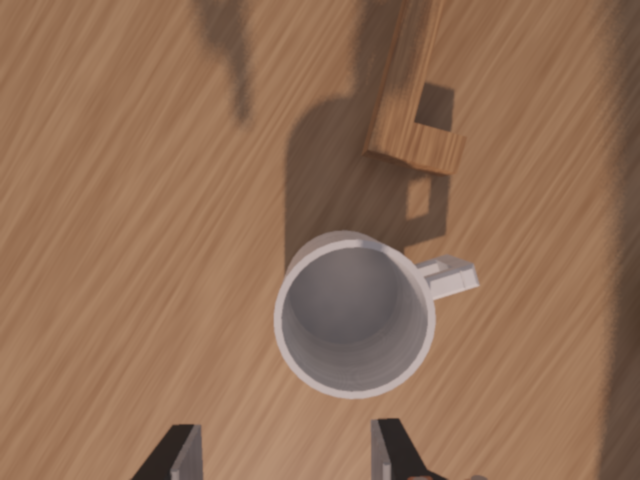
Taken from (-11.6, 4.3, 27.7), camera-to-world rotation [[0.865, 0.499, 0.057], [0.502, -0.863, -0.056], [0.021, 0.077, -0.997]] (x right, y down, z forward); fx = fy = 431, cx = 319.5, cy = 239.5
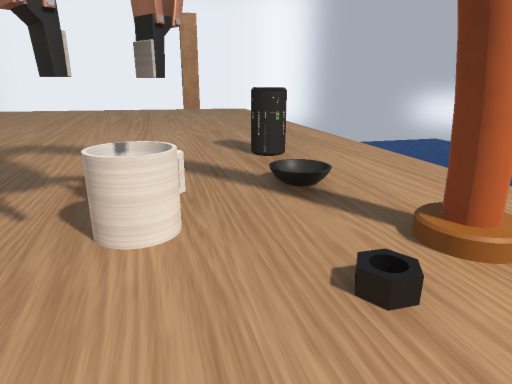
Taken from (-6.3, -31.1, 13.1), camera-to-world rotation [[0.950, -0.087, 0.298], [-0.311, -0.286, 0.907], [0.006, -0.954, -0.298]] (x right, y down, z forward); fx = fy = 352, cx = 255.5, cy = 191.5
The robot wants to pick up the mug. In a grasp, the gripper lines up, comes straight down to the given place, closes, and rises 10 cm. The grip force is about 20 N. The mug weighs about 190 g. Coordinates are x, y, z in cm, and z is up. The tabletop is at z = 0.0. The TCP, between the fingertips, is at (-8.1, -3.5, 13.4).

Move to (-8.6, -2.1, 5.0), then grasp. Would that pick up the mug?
Yes.

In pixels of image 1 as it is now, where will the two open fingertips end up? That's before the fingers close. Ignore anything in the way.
(245, 341) and (353, 338)

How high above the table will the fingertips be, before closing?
5.0 cm

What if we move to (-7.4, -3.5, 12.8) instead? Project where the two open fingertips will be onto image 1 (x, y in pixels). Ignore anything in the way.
(222, 456) and (384, 451)

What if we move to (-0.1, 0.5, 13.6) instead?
(459, 473) and (626, 468)

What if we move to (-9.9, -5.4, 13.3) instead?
(129, 477) and (297, 472)
